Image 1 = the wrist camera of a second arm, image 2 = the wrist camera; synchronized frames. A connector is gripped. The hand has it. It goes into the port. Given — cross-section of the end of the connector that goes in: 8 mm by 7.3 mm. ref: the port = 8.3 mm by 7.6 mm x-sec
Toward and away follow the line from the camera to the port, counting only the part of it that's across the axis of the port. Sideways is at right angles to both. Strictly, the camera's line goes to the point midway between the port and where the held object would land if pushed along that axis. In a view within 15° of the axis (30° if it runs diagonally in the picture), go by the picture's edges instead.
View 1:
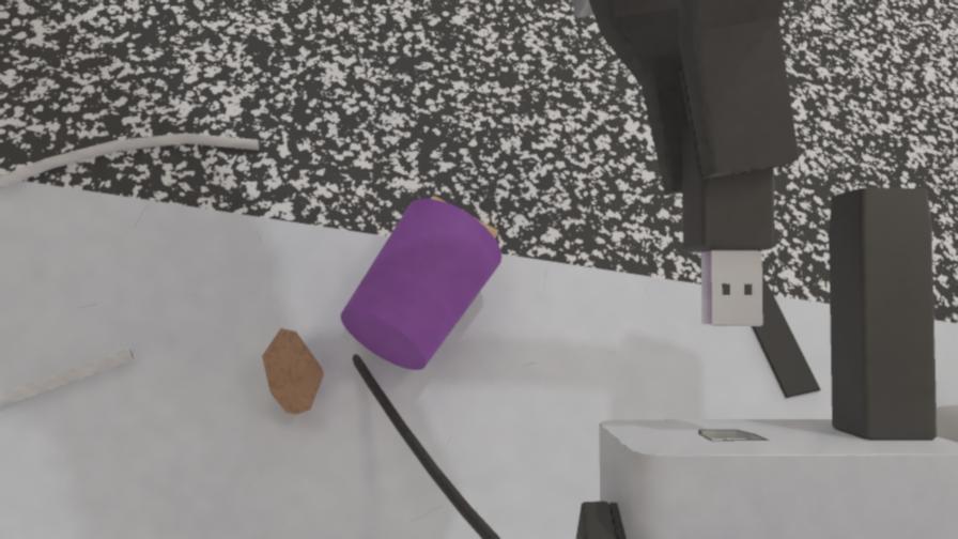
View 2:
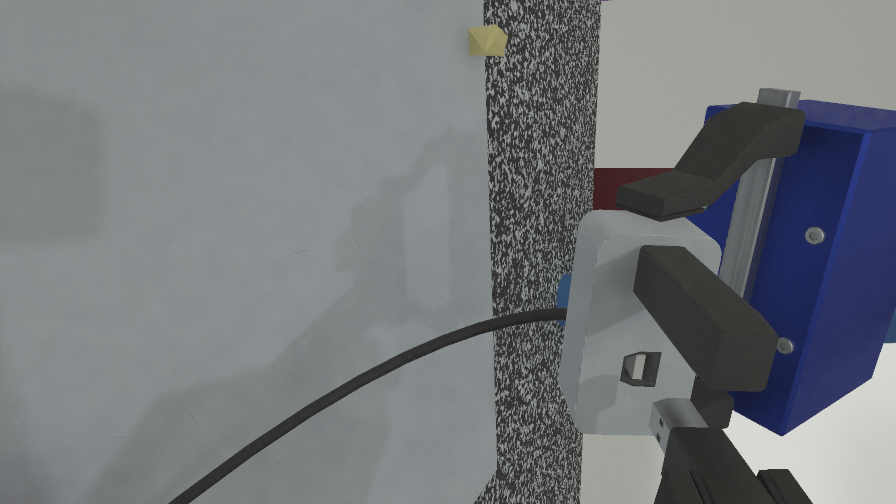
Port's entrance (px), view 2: (640, 369)
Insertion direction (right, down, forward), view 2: [-0.04, -0.35, 0.93]
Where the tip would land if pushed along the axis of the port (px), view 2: (640, 369)
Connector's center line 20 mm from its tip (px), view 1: (726, 201)
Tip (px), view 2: (667, 413)
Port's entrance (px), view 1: (728, 435)
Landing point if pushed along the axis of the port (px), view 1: (728, 435)
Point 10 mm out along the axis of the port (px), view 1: (728, 372)
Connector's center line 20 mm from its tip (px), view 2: (708, 480)
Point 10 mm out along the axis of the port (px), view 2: (654, 393)
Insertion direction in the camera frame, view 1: [-0.01, 1.00, -0.04]
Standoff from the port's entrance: 17.5 mm
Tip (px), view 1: (727, 325)
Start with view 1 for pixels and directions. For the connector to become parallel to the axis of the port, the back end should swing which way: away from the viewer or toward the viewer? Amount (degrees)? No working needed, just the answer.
0.0°
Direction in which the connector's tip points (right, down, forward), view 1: [-0.01, 1.00, -0.04]
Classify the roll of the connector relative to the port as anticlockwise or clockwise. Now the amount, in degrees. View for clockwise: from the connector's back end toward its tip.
0.0°
